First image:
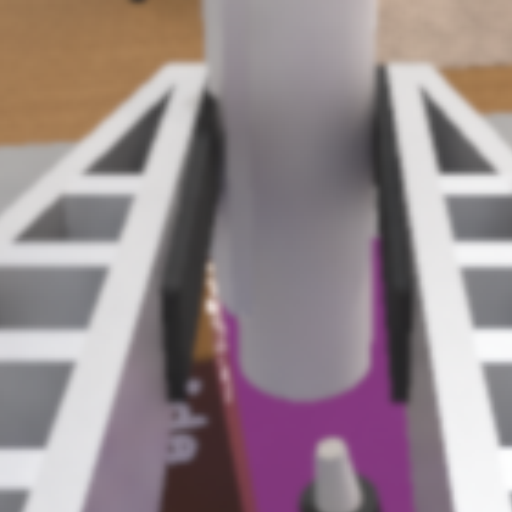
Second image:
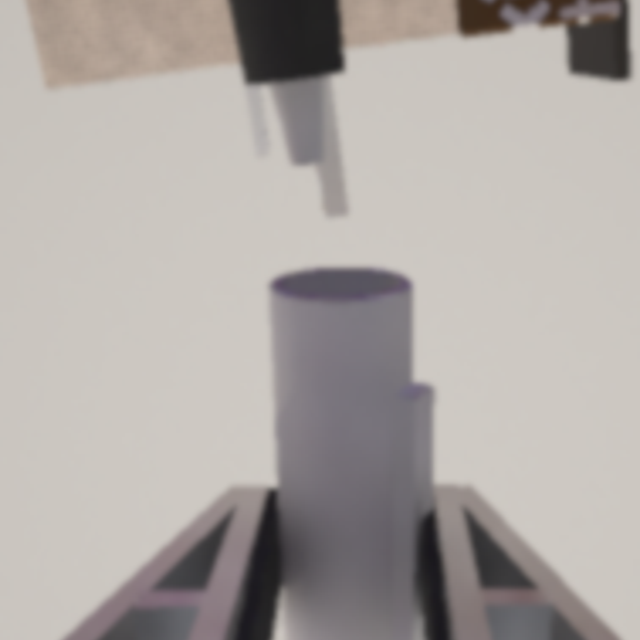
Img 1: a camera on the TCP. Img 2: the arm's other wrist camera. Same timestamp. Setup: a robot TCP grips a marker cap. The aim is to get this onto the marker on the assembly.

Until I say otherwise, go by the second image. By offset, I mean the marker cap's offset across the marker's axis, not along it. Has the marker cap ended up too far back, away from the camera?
Yes
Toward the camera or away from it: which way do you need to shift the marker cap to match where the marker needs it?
Toward
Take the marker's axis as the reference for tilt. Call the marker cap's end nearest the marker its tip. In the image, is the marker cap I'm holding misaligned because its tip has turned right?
Yes
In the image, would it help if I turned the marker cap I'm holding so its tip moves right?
No
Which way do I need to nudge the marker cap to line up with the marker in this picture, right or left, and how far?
Left, 1.6 mm
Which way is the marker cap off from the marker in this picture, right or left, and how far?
Right, 1.6 mm
